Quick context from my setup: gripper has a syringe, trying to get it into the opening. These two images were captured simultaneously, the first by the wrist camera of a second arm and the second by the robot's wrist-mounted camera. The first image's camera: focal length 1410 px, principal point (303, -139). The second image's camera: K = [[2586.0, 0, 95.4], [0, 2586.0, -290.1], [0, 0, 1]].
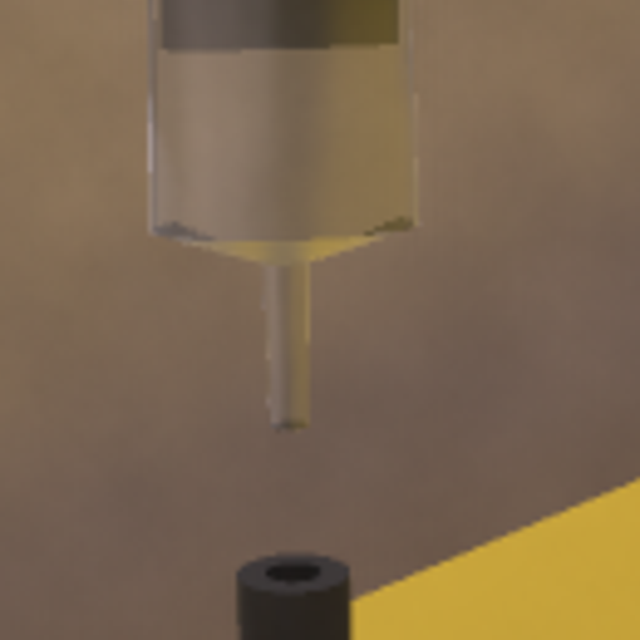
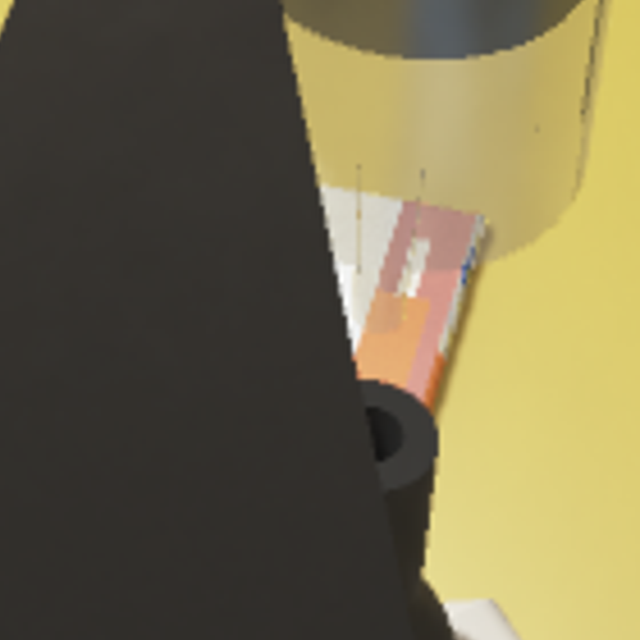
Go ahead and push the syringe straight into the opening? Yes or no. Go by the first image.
Yes. It's lined up and straight, so guide it straight in.
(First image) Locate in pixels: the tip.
(289, 425)
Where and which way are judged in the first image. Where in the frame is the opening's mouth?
(293, 572)
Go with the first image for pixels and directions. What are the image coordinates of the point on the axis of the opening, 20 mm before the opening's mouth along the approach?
(288, 323)
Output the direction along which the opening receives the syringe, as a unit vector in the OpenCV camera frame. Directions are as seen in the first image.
[0.02, 0.99, -0.16]
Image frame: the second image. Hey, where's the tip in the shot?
(378, 314)
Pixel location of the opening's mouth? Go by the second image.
(368, 433)
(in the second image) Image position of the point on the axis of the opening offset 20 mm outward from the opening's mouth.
(389, 224)
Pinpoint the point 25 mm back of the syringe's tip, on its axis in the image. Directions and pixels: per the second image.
(405, 26)
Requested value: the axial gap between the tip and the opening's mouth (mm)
11.7 mm
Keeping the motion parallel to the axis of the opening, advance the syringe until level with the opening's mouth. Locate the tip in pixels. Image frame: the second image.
(366, 433)
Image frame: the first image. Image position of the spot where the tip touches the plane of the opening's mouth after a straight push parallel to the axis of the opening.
(292, 572)
